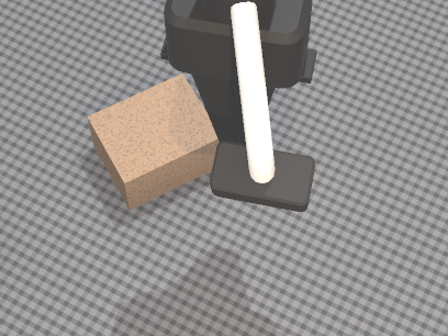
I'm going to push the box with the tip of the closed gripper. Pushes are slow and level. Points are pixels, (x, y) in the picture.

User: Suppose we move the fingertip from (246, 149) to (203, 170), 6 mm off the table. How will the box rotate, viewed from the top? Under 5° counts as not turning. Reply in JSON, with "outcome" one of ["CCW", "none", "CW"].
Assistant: {"outcome": "CW"}

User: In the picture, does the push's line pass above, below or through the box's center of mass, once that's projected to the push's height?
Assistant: Below it

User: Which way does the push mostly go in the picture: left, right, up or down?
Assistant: left
